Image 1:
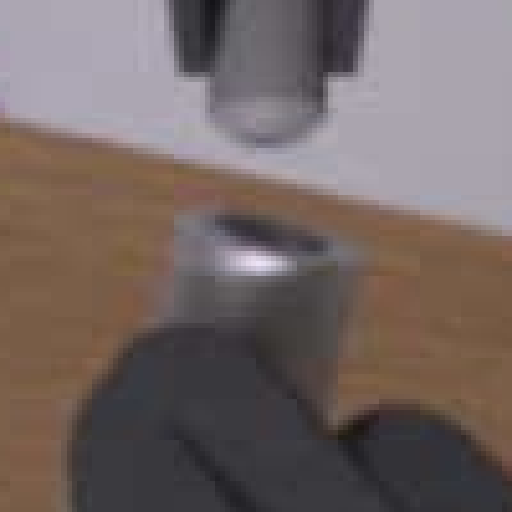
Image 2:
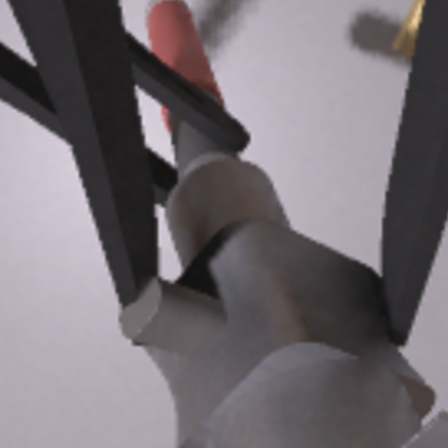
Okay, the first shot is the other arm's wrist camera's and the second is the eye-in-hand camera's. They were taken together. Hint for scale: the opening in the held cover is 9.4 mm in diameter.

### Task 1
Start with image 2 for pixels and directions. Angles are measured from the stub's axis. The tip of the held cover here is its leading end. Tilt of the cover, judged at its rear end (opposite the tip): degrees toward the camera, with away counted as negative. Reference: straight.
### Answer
-25°
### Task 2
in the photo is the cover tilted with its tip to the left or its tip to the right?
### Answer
left
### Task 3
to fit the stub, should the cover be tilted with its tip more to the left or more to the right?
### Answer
right
